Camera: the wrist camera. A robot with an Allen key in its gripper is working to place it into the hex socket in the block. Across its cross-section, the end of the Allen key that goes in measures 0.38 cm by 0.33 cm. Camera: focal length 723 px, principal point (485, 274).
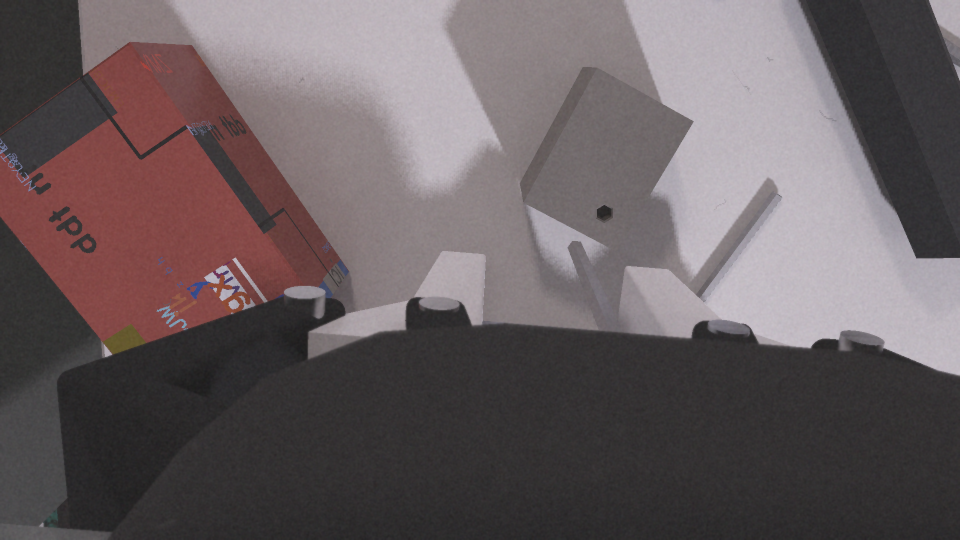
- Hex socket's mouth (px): (604, 213)
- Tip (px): (575, 247)
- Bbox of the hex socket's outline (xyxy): [597, 205, 611, 220]
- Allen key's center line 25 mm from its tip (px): (588, 279)
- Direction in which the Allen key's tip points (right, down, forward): [0.02, -0.28, 0.96]
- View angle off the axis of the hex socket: 14°
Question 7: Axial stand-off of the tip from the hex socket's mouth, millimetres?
Can't tell exactly when looking along the axis: probably 15 to 34 mm. A side view would help.
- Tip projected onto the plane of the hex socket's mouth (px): (566, 225)
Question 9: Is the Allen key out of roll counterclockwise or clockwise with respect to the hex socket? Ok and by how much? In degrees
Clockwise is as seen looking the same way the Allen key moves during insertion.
23° counterclockwise
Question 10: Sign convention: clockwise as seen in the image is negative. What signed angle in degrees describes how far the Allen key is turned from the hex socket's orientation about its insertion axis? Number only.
23
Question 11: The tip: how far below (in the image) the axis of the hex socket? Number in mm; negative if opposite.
3
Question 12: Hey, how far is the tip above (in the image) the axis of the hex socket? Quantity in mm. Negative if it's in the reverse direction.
-3
